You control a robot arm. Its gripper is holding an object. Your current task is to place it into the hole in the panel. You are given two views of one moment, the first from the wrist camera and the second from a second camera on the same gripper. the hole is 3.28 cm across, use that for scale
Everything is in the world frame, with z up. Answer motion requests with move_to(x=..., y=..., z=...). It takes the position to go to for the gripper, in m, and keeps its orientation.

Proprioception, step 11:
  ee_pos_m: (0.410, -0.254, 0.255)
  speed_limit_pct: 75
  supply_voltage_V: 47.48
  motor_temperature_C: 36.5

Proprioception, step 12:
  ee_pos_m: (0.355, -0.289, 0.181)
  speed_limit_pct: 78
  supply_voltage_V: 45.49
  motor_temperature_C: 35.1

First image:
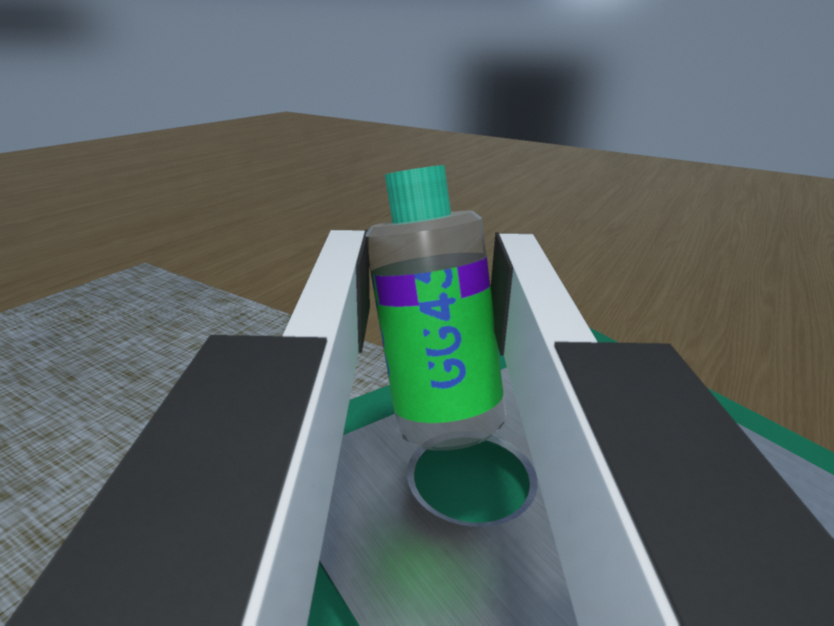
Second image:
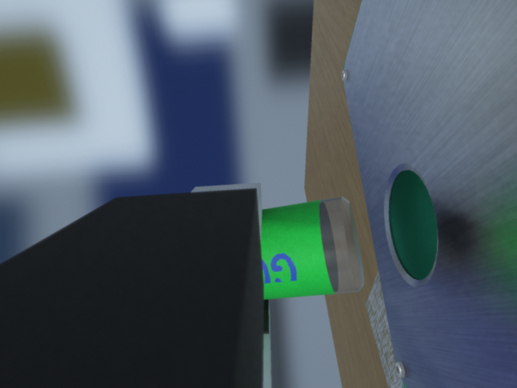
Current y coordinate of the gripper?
-0.289

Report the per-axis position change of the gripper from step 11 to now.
(-0.055, -0.035, -0.074)

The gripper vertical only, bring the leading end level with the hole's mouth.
move_to(x=0.355, y=-0.289, z=0.167)
